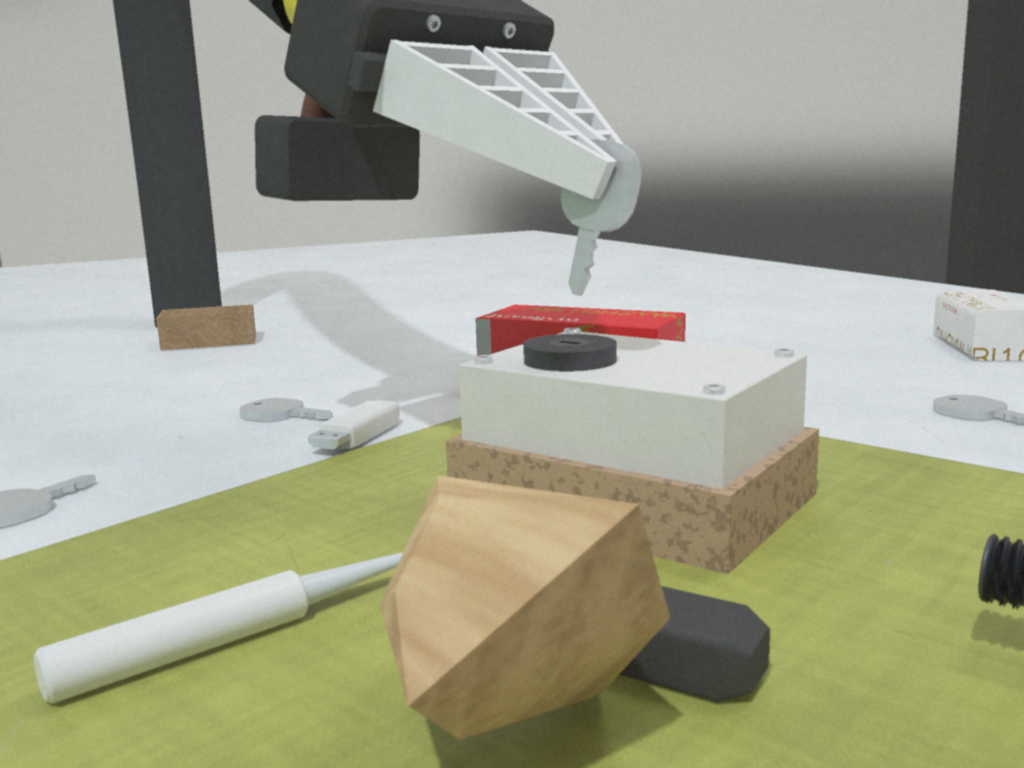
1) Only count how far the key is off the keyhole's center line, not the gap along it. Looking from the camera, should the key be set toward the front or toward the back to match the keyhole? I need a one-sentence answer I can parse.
It should be set toward the back.
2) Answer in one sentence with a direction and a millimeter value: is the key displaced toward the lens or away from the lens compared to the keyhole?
It is displaced 5 mm toward the lens.
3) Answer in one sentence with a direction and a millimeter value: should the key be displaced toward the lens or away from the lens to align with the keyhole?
It should be displaced 5 mm away from the lens.
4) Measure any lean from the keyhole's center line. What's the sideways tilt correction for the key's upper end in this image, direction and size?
Left, 12°
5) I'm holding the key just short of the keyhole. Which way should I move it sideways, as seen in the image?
Left.
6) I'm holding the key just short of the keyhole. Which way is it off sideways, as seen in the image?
Right.
